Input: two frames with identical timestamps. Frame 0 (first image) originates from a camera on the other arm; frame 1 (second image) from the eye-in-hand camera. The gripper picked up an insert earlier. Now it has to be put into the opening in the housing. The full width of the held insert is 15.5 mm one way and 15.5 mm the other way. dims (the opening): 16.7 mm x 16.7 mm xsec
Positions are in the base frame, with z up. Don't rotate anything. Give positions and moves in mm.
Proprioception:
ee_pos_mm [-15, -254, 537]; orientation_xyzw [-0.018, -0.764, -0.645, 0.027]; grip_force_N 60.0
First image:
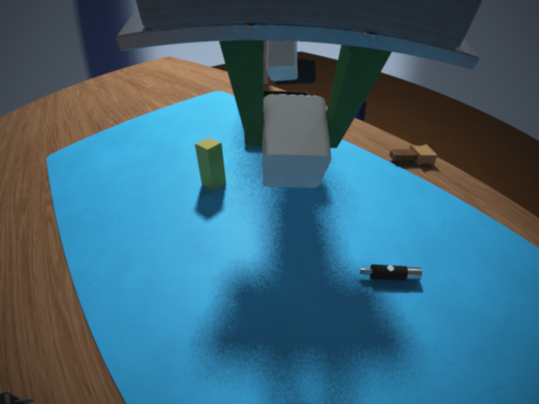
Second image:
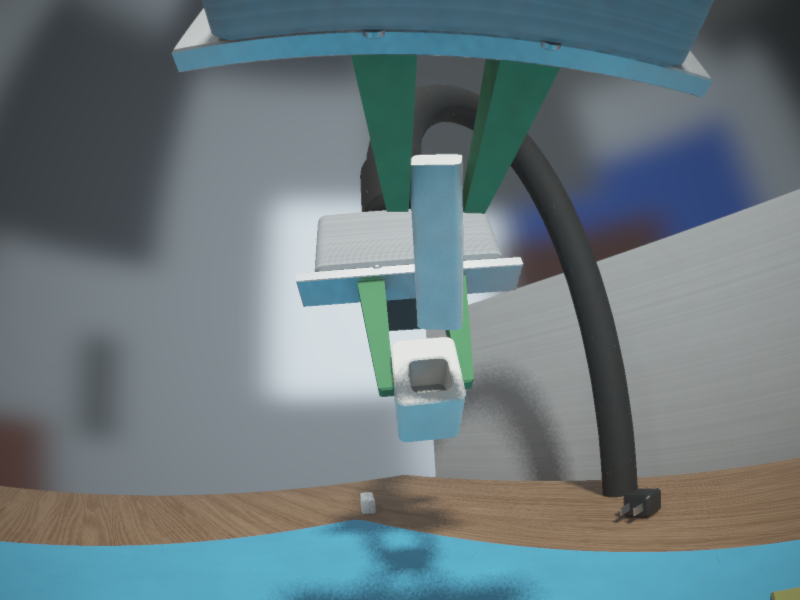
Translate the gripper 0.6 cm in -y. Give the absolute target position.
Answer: [-15, -260, 537]
